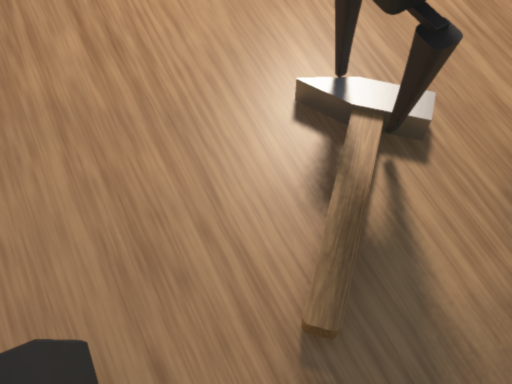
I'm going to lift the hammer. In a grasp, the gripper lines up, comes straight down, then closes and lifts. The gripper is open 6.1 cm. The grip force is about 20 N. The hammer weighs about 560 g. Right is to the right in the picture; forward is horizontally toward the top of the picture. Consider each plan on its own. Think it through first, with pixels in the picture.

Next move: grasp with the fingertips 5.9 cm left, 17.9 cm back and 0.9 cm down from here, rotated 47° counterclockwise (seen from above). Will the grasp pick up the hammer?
Open fingertips: [251, 321] and [345, 339]
Their height above the table: 1.1 cm
Way in: clear.
The fingers overlap it by 1.0 cm from their tips.
They meet a corner or a slope.
That's too steep for friction to hold.
Answer: No

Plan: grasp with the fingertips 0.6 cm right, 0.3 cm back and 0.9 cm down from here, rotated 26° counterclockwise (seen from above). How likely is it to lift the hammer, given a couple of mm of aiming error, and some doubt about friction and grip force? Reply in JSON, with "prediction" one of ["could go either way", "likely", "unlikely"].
Open fingertips: [338, 94] and [406, 127]
Their height above the table: 1.1 cm
Way in: a finger hits the hammer at [342, 78].
Answer: {"prediction": "unlikely"}
